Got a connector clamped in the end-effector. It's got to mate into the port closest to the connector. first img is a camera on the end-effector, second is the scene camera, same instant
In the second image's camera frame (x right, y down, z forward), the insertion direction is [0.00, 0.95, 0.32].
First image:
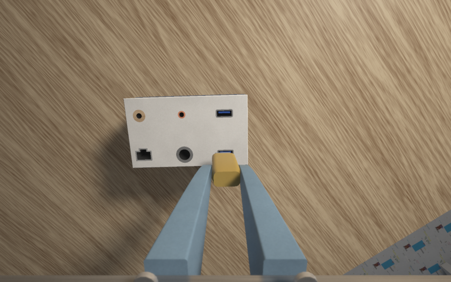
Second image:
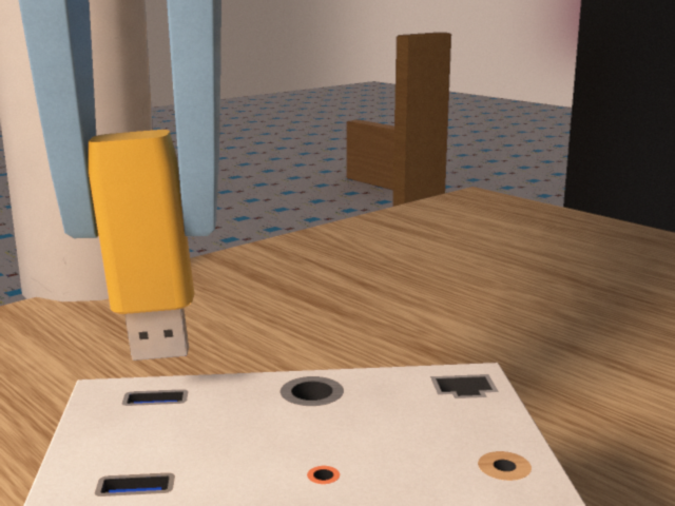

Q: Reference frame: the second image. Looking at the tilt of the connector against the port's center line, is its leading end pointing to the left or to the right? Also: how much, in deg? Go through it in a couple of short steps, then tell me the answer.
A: Leading end at (160, 354)
30 mm back along its center line: (142, 222)
If it were straight, that would be at (151, 222)
The difference has a component of 9.5 px to the left
At about 4.93 px/mm, that's 9.5 / 4.93 = 1.9 mm
Its back end leans asin(1.9 / 30) = 4° that way, so its leading end points to the right
So: Right, 4°
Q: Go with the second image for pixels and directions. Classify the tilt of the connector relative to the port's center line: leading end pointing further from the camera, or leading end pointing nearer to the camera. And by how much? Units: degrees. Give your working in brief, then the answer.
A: If it were straight, the connector would be seen about 65° from end-on
It's seen about 66° from end-on
Its back end leans 66 - 65 = 1° further from the camera, so its leading end points nearer to the camera
So: Nearer, 1°
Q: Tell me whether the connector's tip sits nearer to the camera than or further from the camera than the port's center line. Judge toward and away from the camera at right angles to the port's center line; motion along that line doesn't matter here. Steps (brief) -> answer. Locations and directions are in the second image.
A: The second image: leading end at (160, 354), port at (155, 397)
The first image: leading end at (222, 154), port at (225, 153)
Let g be the gap along the axis, d the offset away from the second image's camera, and s the offset to the right in the second image
s ≈ 1.9 mm
In the second image it looks 9.2 mm out along the axis: 0.89 g + 0.46 d = 9.2
In the first image it looks 1.1 mm out along the axis: 0.28 g + 0.95 d + 0.16 s = 1.1
Solving: g = 11.7 mm, d = -2.6 mm
So: Nearer
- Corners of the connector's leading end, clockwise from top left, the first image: (215, 152), (230, 152), (230, 157), (215, 157)
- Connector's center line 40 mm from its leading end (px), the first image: (226, 173)
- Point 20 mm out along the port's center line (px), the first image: (225, 160)
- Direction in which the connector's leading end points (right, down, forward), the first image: [-0.06, -0.23, 0.97]
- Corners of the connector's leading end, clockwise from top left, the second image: (135, 352), (189, 347), (187, 356), (131, 361)
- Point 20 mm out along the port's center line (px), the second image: (149, 315)
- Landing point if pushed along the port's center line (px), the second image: (164, 402)
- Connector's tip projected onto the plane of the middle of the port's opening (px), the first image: (222, 151)
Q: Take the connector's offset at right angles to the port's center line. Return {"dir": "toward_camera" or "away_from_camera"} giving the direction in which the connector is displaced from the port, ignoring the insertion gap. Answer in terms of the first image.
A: {"dir": "toward_camera"}
